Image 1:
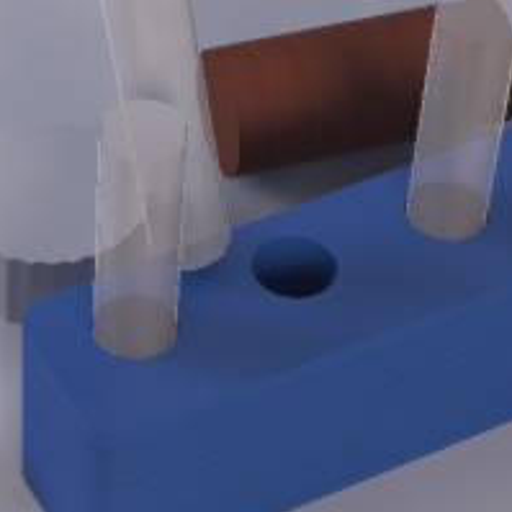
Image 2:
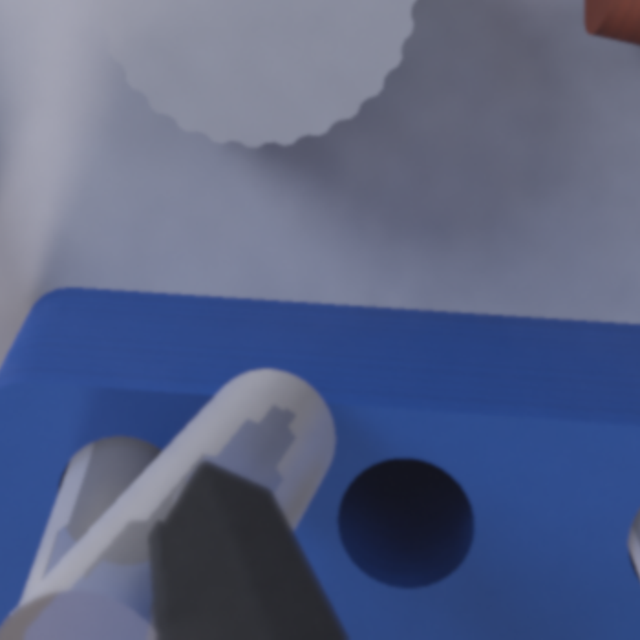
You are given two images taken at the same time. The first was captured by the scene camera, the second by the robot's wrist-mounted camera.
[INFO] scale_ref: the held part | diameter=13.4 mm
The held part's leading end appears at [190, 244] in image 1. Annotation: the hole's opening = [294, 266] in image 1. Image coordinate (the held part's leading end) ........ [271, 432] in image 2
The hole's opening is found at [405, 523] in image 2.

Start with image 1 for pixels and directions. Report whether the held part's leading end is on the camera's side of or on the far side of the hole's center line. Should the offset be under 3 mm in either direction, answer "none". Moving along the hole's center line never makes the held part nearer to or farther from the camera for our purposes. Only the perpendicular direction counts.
none

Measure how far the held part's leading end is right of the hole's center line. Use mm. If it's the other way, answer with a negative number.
-17.2

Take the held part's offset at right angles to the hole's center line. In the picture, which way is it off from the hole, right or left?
left

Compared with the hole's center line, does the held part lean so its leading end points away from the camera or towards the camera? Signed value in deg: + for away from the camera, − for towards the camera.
-1.3
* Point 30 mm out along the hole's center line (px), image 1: [308, 133]
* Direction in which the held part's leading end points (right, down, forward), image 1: [0.17, 0.69, 0.70]
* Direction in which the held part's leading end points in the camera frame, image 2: [0.26, 0.03, 0.96]
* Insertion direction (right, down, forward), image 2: [0.13, -0.09, 0.99]
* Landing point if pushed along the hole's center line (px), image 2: [272, 423]
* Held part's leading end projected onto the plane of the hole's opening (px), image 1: [189, 256]
